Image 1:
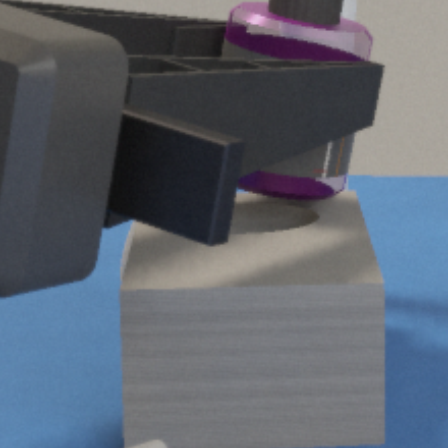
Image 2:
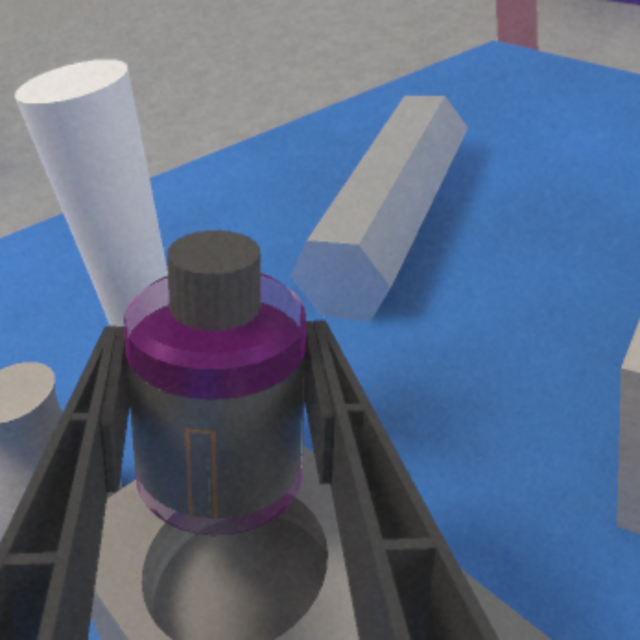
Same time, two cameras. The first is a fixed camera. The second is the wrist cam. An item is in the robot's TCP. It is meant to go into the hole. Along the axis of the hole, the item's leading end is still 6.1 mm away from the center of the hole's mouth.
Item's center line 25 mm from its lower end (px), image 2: (216, 380)
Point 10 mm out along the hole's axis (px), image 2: (224, 525)
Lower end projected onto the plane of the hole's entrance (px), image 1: (273, 205)
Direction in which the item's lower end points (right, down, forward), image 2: [0.01, 0.92, 0.38]
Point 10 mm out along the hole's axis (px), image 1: (239, 177)
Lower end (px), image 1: (273, 182)
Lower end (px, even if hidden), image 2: (219, 476)

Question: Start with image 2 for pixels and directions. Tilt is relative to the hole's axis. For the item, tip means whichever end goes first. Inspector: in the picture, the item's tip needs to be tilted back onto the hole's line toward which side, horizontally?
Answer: Right

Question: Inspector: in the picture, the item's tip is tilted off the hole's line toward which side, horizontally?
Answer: Left
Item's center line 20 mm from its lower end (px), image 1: (287, 105)
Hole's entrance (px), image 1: (240, 217)
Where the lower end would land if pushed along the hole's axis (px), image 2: (224, 496)
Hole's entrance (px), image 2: (233, 560)

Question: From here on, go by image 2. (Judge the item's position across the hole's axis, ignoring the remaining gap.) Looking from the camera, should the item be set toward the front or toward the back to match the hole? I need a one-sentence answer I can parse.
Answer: It should be set toward the front.

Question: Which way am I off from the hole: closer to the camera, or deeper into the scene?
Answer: Deeper into the scene.
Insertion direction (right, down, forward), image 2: [0.19, 0.88, 0.44]
